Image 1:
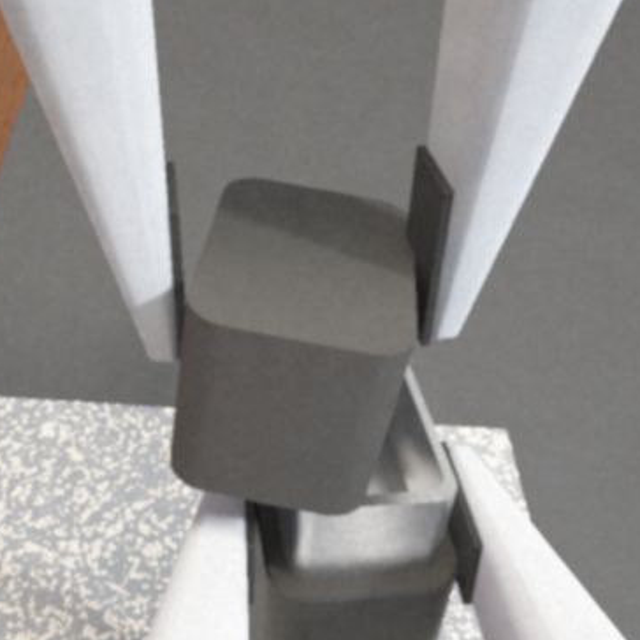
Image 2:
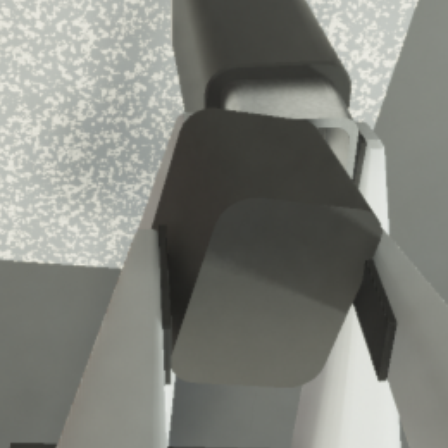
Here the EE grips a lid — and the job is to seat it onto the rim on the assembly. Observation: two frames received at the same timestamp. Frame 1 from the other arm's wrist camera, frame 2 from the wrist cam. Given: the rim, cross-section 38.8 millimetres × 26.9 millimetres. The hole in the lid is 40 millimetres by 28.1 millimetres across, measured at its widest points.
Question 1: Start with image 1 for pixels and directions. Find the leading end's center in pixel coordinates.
(277, 409)
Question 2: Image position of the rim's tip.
(354, 418)
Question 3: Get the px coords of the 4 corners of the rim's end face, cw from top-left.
(264, 351), (401, 344), (463, 500), (296, 511)
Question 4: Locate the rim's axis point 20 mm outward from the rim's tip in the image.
(367, 329)
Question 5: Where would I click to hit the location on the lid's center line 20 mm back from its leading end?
(296, 318)
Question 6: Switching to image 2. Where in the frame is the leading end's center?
(230, 199)
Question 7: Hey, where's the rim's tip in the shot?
(290, 194)
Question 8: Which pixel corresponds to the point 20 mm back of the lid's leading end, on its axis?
(255, 258)
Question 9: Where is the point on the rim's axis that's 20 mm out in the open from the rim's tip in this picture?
(310, 253)
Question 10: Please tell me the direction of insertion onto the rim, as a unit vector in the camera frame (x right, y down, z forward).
[-0.04, -0.49, 0.87]
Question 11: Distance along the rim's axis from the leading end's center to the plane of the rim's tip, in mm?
2.3 mm
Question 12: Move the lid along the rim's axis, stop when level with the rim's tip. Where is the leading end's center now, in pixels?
(229, 193)
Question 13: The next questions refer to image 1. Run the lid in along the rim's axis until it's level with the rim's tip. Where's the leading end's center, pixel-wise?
(277, 419)
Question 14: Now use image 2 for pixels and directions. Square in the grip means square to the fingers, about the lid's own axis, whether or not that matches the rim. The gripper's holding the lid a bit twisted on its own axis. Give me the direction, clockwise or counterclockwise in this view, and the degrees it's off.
Clockwise, 14°
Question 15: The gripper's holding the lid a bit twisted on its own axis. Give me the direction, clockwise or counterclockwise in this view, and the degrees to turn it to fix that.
Counterclockwise, 14°
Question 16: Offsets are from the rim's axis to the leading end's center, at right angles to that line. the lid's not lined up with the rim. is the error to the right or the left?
to the left
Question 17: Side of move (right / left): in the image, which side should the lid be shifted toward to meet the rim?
Right
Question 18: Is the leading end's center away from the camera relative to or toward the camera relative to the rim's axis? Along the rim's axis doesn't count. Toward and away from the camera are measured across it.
Toward
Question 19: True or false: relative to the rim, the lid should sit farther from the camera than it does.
True
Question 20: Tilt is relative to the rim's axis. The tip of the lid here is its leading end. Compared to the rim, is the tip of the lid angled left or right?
Left.
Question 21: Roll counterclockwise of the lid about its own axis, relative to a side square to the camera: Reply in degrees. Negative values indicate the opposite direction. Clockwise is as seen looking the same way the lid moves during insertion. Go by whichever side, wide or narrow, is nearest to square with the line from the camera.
-35
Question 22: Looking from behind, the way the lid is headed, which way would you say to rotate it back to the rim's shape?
Counterclockwise.
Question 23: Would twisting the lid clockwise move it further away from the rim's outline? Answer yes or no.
Yes
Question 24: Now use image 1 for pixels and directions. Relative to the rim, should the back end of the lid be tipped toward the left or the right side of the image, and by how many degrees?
Toward the left side, 6 degrees
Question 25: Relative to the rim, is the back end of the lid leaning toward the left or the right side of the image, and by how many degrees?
Toward the right side, 6 degrees
